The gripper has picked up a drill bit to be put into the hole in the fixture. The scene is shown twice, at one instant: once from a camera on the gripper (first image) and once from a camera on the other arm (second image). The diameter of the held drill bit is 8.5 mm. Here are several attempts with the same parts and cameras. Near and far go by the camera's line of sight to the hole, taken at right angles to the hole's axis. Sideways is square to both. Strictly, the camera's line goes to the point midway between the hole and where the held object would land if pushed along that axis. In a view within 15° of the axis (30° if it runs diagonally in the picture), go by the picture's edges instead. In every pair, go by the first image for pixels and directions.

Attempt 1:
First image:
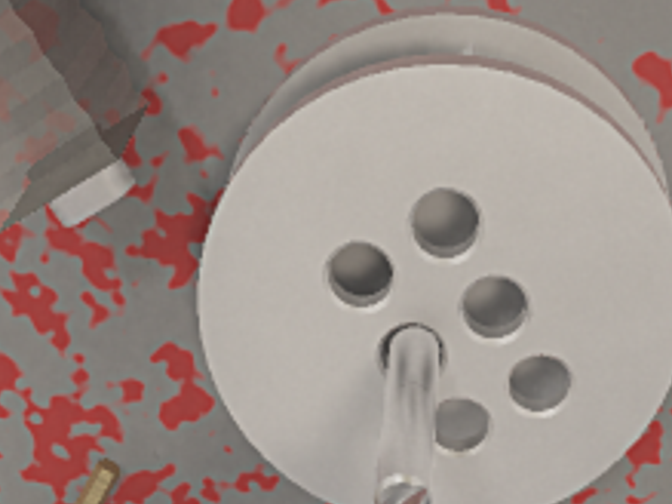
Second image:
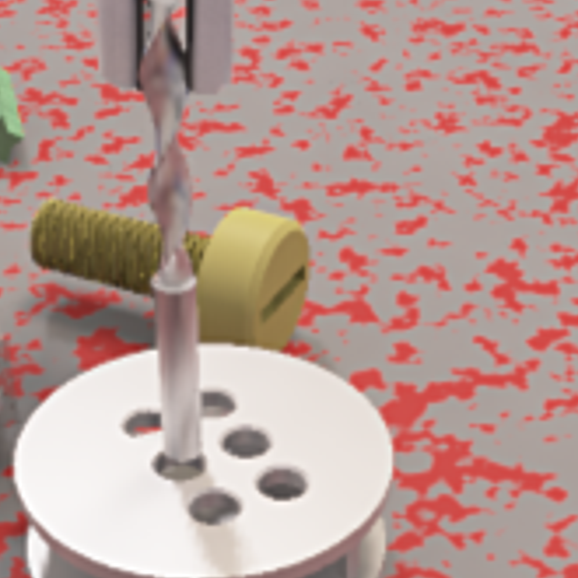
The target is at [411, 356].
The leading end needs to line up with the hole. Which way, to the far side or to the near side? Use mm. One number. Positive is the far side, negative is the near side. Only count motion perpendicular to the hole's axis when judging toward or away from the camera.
+2.4
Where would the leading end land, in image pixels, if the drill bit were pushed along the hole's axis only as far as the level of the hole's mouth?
[415, 344]

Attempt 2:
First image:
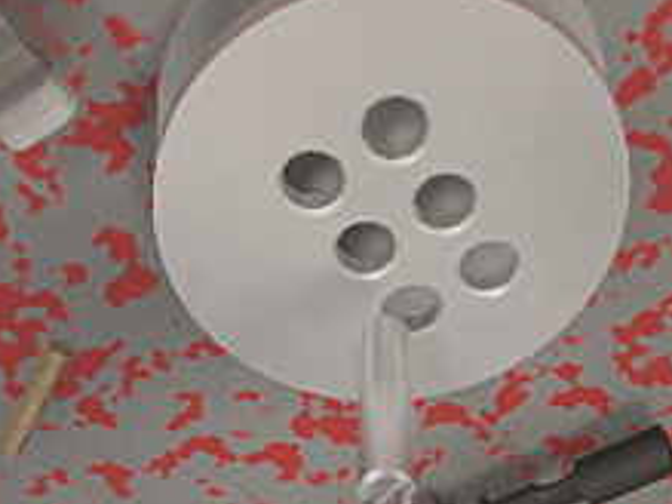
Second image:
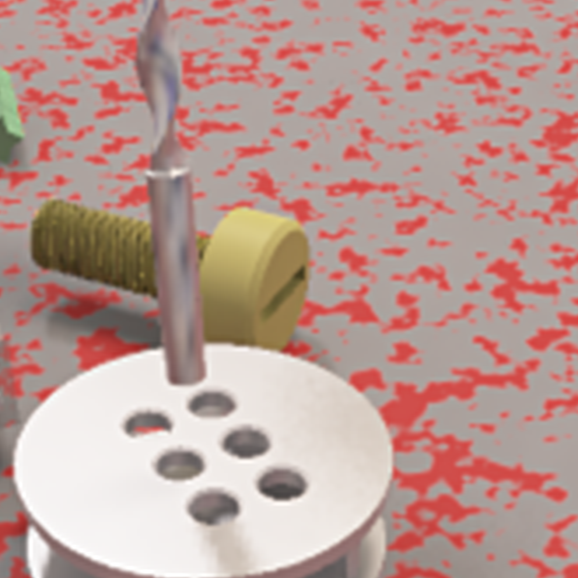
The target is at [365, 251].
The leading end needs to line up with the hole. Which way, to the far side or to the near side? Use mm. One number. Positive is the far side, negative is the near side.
-0.3
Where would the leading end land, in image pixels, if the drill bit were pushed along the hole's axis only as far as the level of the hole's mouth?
[378, 251]

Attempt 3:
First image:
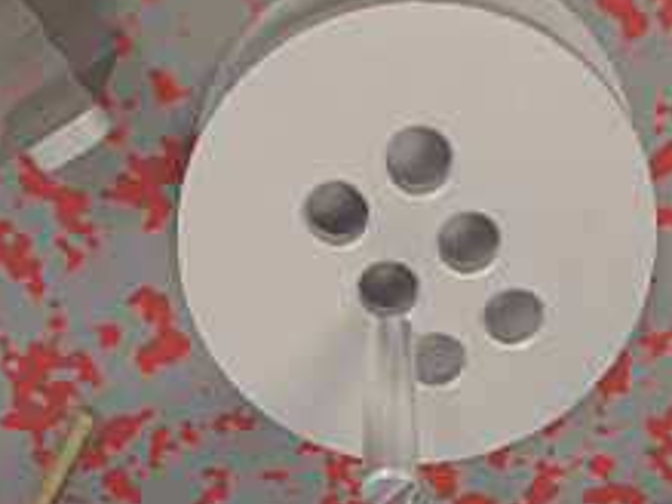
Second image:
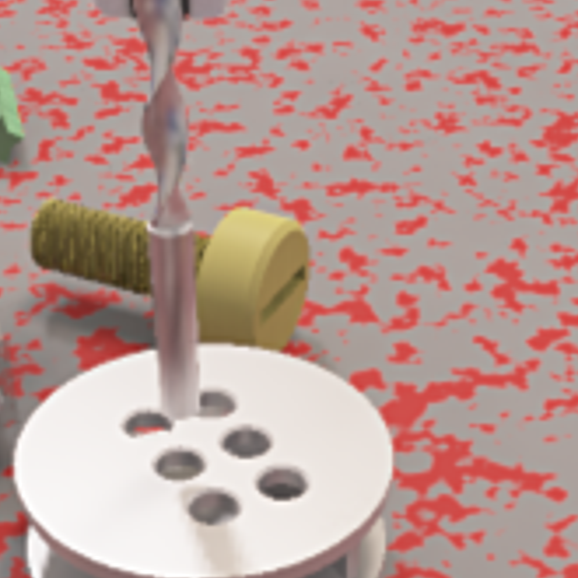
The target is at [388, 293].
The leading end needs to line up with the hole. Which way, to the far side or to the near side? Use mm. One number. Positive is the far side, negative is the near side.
0.0
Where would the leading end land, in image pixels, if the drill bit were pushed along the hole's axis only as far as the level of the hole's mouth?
[392, 293]

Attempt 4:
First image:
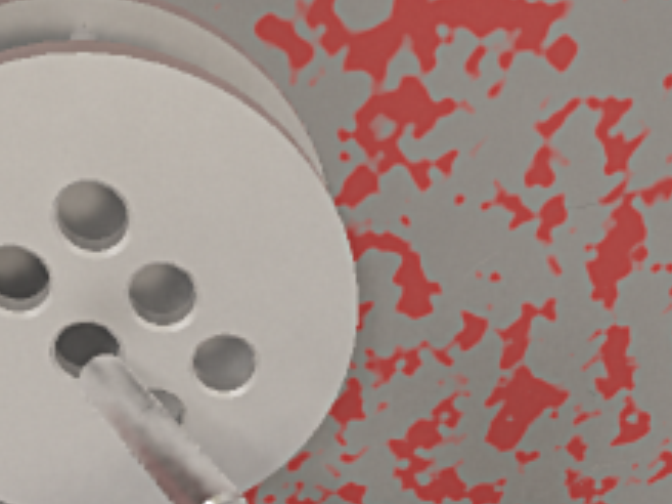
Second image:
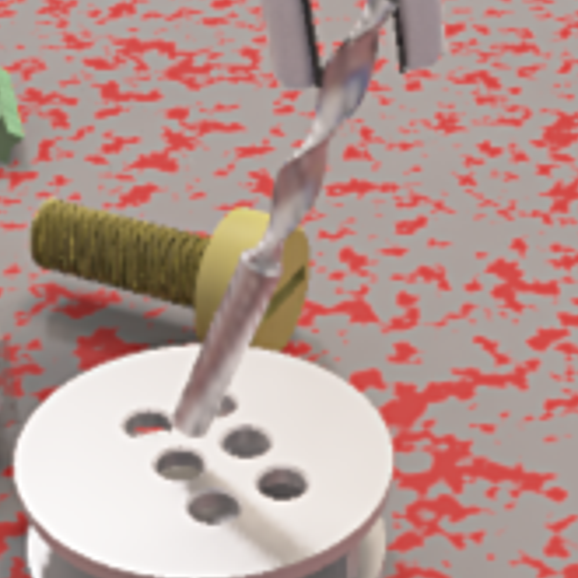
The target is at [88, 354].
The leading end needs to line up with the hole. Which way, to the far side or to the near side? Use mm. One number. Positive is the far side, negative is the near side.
+1.4
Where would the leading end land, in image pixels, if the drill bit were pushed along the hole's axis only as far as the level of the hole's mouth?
[99, 347]

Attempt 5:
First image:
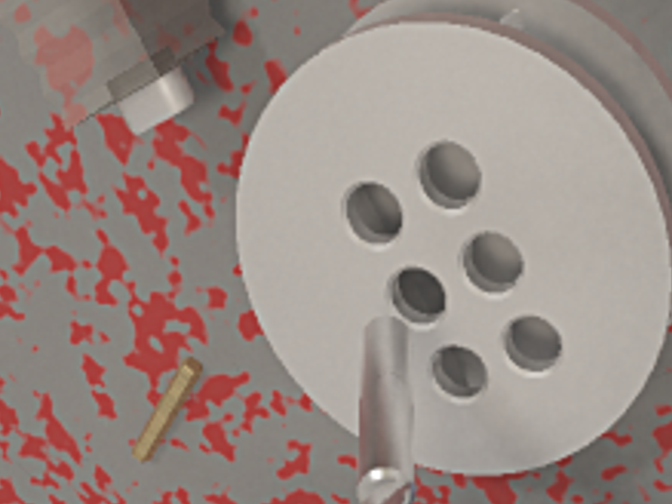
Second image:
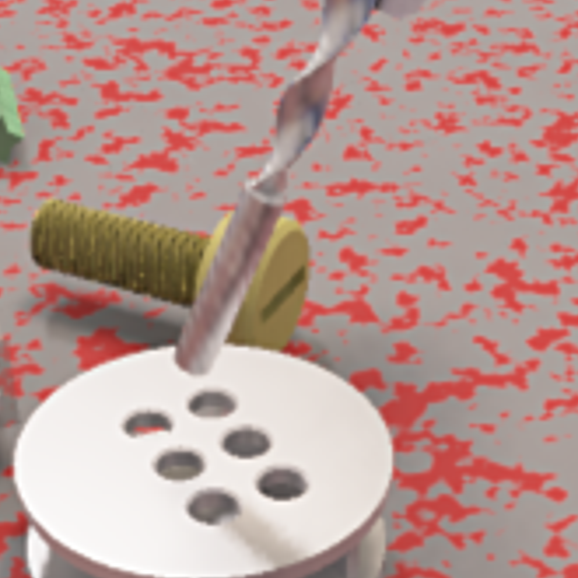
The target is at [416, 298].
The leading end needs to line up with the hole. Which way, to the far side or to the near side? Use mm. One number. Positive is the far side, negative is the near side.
+5.3
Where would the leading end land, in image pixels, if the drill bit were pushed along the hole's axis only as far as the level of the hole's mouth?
[431, 277]

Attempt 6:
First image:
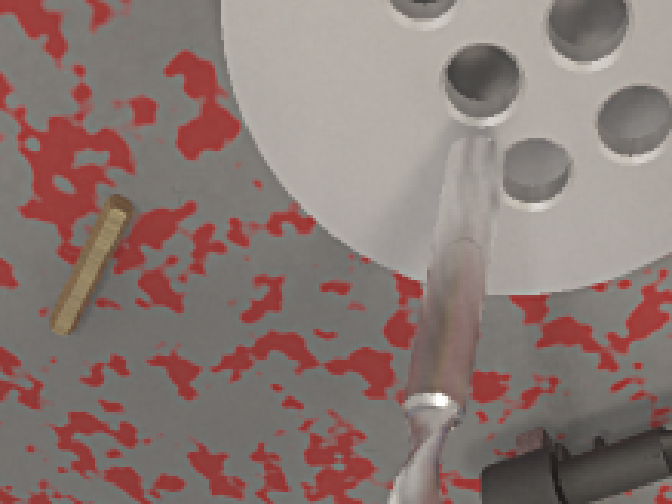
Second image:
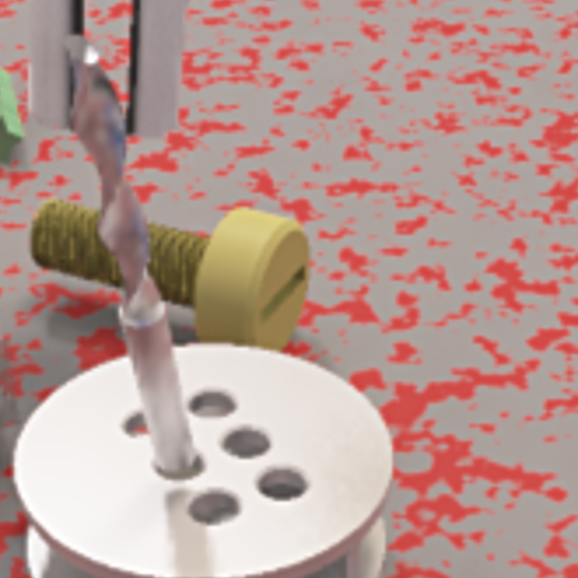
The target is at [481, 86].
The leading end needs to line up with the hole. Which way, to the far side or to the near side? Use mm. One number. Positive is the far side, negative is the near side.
-6.3
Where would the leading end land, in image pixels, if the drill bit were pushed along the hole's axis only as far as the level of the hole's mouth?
[480, 127]
